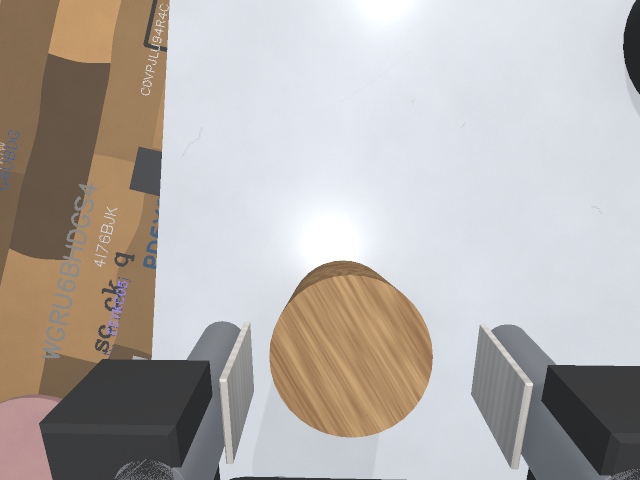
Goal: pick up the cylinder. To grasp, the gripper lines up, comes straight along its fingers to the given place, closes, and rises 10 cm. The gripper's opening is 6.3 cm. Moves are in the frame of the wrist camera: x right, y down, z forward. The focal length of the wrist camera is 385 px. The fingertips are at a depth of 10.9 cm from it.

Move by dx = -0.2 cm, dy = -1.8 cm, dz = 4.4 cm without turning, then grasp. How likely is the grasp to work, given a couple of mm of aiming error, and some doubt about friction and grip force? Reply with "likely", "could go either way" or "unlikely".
could go either way
